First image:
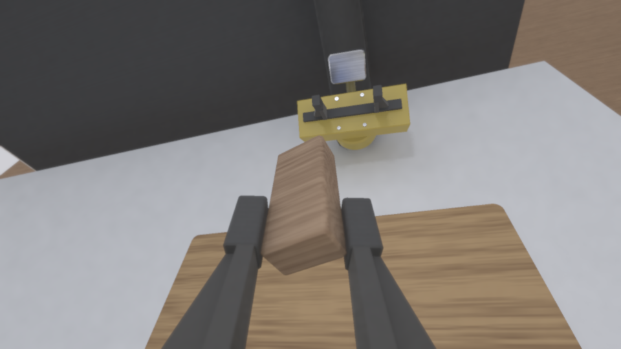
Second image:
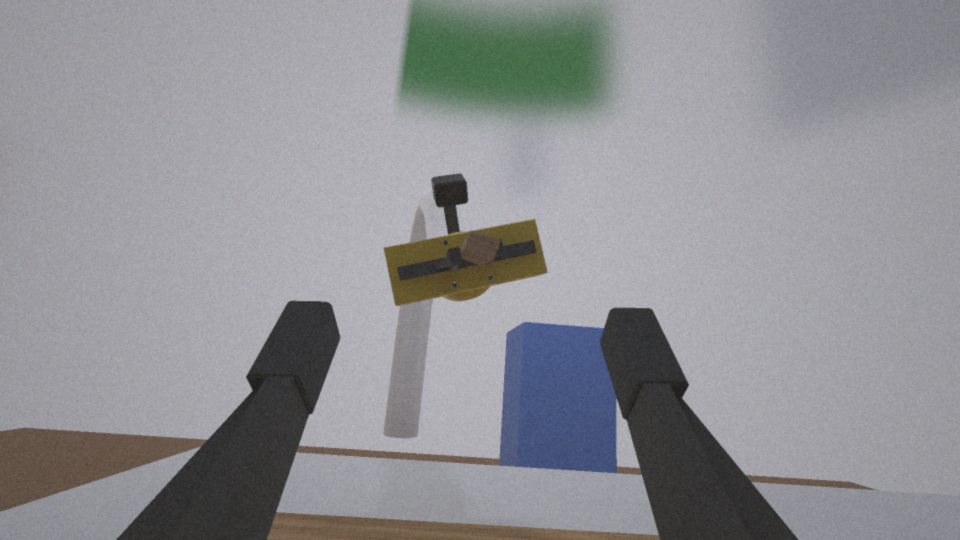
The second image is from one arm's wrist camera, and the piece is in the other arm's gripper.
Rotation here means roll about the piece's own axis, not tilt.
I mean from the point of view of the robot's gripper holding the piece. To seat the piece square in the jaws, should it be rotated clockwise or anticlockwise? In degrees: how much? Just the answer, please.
31 degrees clockwise
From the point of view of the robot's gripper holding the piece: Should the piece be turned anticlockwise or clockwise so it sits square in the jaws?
clockwise
